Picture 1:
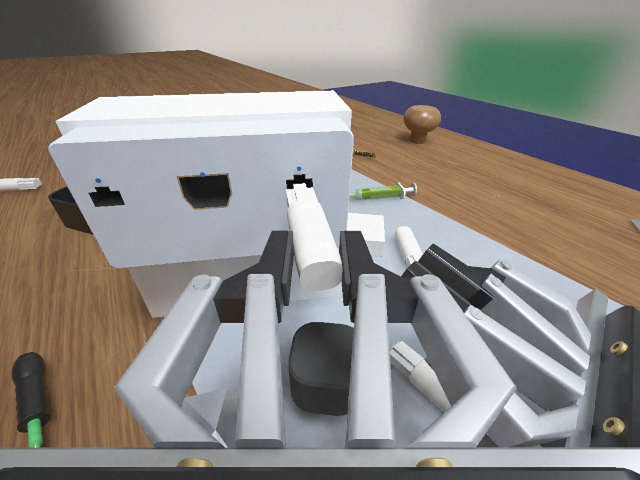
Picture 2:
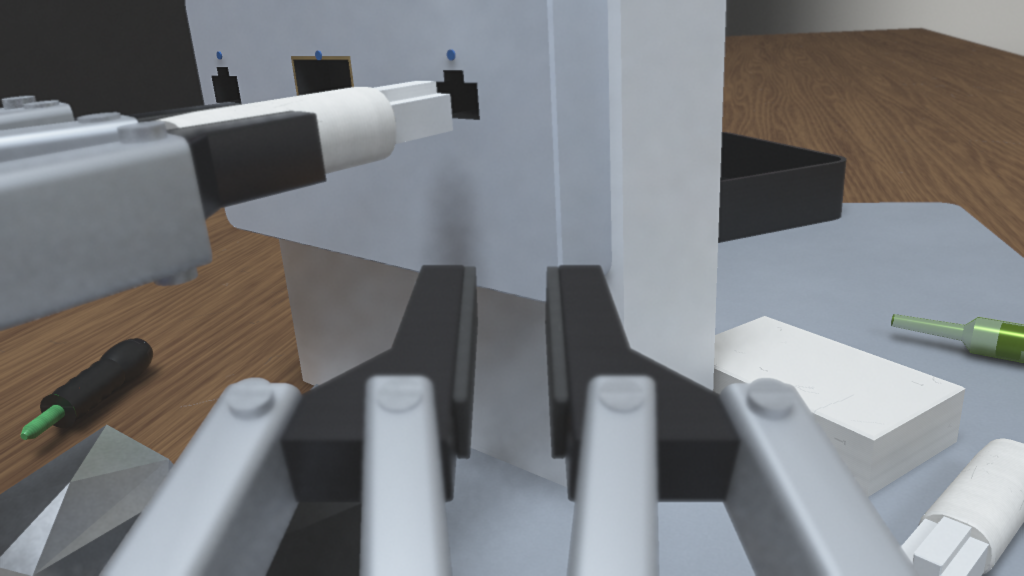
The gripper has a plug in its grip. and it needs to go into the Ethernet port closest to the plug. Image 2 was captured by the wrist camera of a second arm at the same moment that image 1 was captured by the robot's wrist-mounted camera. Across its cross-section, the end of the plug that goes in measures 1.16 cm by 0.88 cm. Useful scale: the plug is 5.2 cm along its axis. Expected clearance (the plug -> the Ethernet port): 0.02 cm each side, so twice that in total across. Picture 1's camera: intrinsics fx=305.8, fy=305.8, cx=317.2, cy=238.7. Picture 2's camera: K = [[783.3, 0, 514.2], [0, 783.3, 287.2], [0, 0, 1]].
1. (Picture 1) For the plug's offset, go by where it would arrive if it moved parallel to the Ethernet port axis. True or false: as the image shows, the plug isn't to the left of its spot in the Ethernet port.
False
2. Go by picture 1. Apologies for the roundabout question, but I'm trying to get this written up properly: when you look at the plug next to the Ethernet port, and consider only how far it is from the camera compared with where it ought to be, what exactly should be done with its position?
Move it closer to the camera
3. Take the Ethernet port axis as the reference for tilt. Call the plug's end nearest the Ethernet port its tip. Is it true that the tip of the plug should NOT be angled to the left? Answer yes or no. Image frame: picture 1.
yes
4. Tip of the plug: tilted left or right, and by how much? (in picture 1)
Left by 1.5°
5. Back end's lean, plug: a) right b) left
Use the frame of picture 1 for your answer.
a
